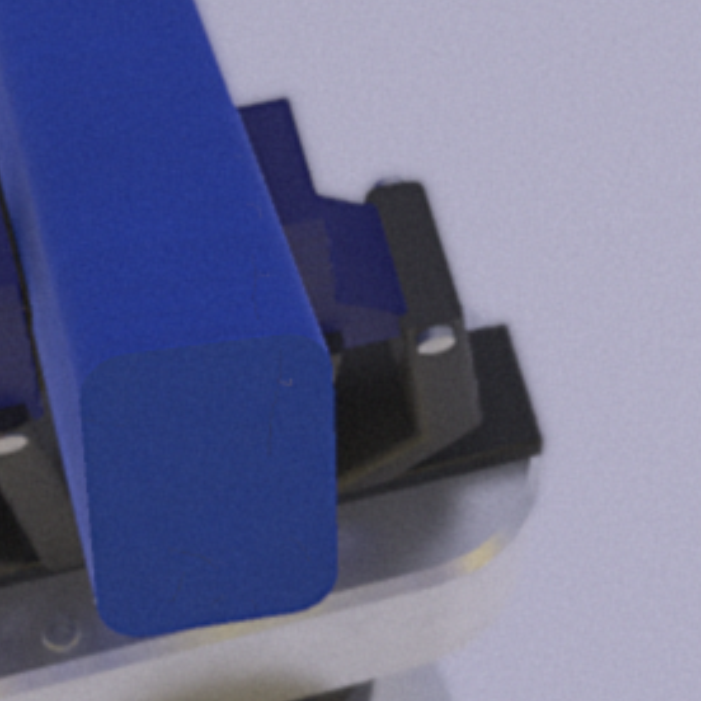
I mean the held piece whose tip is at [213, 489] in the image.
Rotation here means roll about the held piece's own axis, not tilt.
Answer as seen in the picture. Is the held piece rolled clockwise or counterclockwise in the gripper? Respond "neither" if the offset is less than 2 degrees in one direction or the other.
clockwise
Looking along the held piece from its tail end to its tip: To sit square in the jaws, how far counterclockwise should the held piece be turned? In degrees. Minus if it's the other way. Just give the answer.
-6
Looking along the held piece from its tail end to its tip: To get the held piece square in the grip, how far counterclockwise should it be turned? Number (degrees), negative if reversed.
-6
